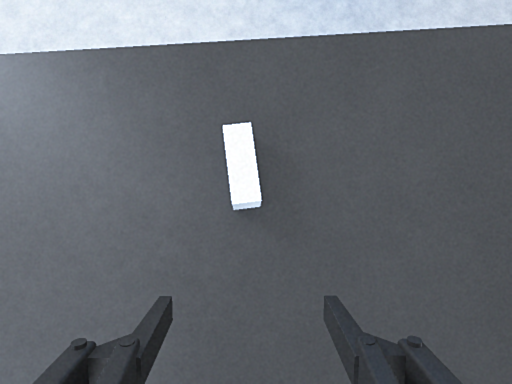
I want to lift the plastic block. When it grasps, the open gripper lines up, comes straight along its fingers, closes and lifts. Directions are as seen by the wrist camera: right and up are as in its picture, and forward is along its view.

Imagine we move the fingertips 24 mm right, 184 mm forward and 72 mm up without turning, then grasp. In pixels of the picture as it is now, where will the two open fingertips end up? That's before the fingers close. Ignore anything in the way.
[242, 170] and [310, 170]

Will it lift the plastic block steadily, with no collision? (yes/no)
no
